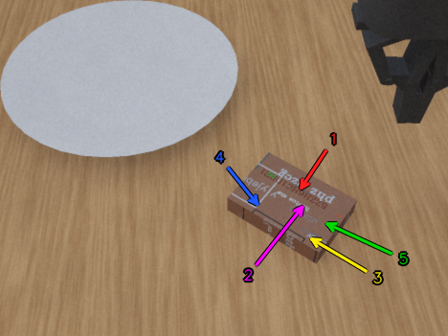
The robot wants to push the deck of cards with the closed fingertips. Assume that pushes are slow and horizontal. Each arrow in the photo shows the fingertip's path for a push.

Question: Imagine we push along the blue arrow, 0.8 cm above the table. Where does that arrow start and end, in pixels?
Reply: From (228, 168) to (257, 203)

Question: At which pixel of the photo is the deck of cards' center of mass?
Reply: (291, 205)

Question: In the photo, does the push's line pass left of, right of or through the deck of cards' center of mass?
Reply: Left of it

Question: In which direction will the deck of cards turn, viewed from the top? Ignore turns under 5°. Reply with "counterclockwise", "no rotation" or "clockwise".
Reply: counterclockwise
